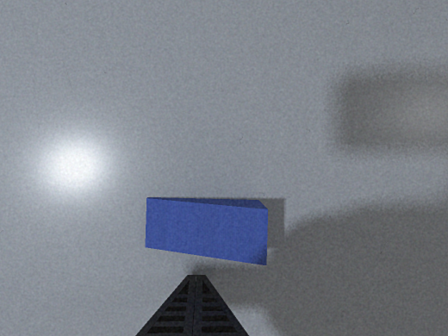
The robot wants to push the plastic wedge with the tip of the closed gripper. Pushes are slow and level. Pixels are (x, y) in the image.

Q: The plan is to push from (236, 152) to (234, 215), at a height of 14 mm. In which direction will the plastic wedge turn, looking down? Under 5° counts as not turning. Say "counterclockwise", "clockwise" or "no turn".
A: clockwise
